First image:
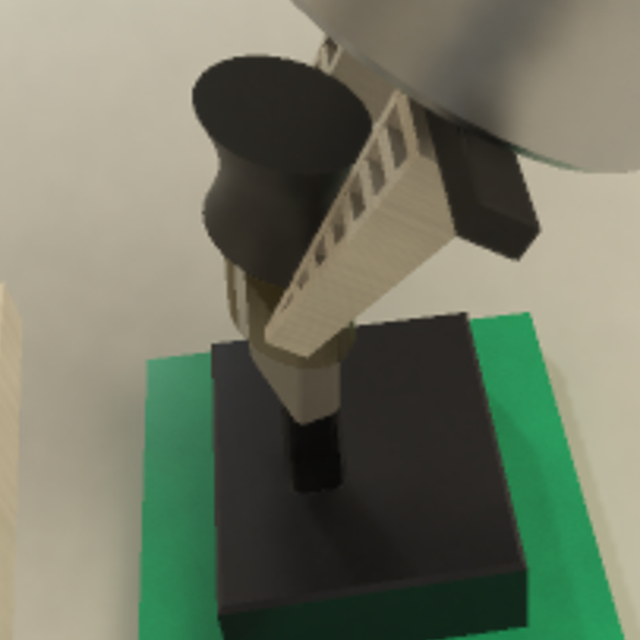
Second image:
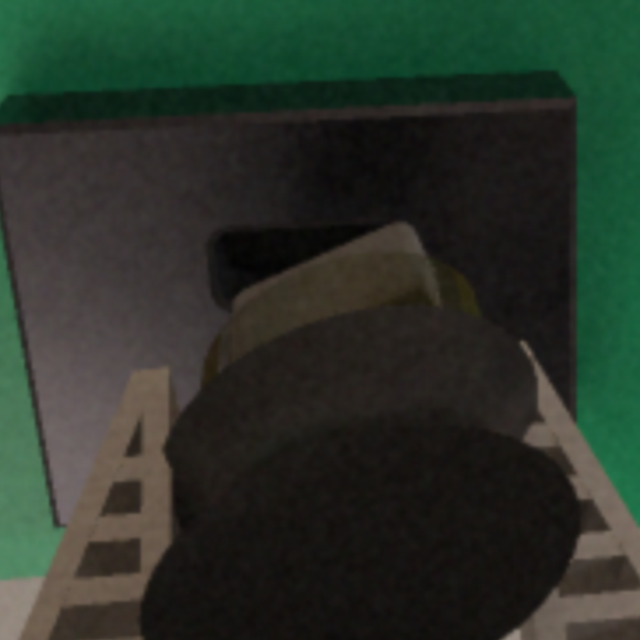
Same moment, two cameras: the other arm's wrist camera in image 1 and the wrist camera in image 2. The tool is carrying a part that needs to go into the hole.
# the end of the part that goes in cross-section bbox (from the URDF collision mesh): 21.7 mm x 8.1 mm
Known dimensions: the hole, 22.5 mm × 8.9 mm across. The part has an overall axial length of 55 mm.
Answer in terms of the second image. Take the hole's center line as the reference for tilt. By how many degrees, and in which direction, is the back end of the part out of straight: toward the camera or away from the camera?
5°, away from the camera
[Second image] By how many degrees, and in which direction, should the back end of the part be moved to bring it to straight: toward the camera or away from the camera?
5°, toward the camera
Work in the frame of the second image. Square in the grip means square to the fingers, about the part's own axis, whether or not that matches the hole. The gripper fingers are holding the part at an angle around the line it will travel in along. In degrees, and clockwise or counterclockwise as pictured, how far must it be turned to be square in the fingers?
22 degrees, clockwise
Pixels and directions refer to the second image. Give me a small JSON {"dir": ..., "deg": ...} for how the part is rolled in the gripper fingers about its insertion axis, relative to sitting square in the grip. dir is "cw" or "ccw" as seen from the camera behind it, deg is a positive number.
{"dir": "ccw", "deg": 22}
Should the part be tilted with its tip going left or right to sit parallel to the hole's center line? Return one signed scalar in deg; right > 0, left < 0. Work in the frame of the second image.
+1
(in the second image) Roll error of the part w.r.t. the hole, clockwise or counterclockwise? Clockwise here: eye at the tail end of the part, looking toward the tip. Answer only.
Counterclockwise
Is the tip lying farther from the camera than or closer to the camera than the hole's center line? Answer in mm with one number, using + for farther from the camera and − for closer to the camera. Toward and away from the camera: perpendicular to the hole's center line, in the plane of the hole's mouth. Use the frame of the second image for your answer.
-2.0
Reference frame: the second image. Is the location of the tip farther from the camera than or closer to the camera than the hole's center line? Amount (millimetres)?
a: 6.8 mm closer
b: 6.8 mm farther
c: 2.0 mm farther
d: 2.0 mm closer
d
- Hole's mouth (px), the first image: (313, 442)
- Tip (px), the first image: (293, 383)
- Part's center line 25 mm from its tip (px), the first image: (289, 270)
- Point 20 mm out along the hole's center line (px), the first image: (301, 361)
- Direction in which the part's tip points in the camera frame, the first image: [-0.07, 0.76, 0.65]
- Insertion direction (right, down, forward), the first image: [0.02, 0.74, 0.67]
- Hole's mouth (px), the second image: (312, 265)
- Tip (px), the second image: (333, 285)
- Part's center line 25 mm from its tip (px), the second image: (344, 393)
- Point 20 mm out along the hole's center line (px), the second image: (313, 325)
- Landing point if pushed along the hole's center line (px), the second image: (331, 249)
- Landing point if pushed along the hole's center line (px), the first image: (302, 434)
